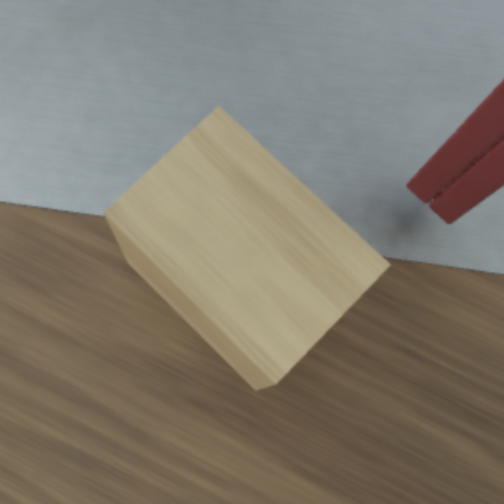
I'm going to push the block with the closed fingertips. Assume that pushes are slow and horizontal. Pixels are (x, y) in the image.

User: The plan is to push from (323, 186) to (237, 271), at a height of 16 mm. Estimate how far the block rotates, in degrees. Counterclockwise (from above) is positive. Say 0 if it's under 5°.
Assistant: 0
